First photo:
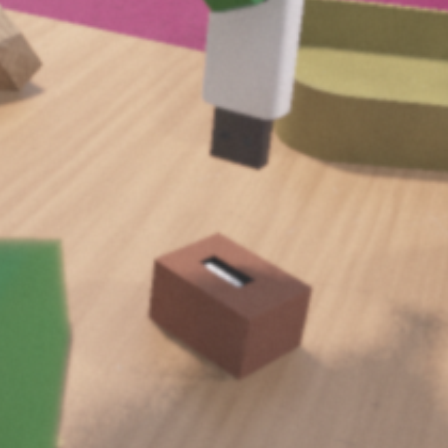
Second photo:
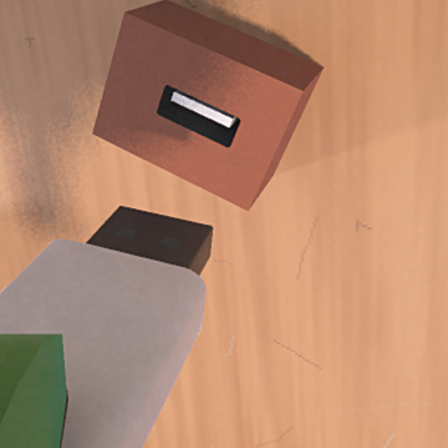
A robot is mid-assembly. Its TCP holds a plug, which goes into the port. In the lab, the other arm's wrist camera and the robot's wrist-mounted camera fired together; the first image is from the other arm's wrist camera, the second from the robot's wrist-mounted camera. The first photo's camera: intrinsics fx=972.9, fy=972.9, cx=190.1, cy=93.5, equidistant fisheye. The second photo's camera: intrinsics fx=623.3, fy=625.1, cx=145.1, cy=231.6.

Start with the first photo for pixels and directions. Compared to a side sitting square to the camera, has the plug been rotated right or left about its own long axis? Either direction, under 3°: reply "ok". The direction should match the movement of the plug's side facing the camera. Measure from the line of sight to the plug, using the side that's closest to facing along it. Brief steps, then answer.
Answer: Across its tip, its midline runs from (213, 153) to (264, 168)
Square to the camera, that would run from (209, 157) to (267, 164)
So it's rolled about 25° left
Answer: Left

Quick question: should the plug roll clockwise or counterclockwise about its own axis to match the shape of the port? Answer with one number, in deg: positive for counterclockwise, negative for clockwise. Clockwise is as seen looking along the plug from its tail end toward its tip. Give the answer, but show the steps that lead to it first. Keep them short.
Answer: Across its tip, its midline runs from (213, 153) to (264, 168)
Matched to the port, that would run from (217, 151) to (259, 170)
So it's rolled about 15° counterclockwise
Answer: -15

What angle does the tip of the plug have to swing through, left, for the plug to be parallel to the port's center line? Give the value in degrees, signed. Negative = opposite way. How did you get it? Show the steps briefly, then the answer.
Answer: Tip at (238, 161)
30 mm back along its center line: (254, 21)
If it were straight, that would be at (257, 24)
The difference has a component of 3.8 px left
At about 5.04 px/mm, that's 3.8 / 5.04 = 0.8 mm
Its tail end leans asin(0.8 / 30) = 2° that way, so its tip points right
Answer: 2

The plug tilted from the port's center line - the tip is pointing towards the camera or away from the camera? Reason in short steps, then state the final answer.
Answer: Tip at (238, 161)
30 mm back along its center line: (254, 21)
If it were straight, that would be at (257, 24)
The difference has a component of 2.8 px away from the camera
At about 1.48 px/mm, that's 2.8 / 1.48 = 1.9 mm
Its tail end leans asin(1.9 / 30) = 4° that way, so its tip points towards the camera
Answer: Towards

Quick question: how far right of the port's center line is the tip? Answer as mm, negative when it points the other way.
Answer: -1.0

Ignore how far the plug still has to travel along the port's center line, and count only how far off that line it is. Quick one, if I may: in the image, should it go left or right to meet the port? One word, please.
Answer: right

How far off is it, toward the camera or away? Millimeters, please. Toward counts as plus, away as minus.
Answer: -8.6 mm
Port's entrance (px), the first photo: (227, 270)
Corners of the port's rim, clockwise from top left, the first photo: (198, 261), (214, 254), (256, 280), (240, 287)
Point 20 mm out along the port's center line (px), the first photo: (239, 187)
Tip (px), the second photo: (164, 230)
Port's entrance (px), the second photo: (197, 116)
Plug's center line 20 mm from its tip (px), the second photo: (92, 329)
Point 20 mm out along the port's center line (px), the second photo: (140, 161)
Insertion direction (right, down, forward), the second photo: [0.41, -0.42, 0.81]
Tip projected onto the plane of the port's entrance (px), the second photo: (221, 169)
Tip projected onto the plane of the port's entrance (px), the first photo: (225, 249)

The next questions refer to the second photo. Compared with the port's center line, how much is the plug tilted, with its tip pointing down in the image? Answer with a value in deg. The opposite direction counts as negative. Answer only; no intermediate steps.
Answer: -3

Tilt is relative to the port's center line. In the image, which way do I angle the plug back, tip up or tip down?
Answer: Tip down
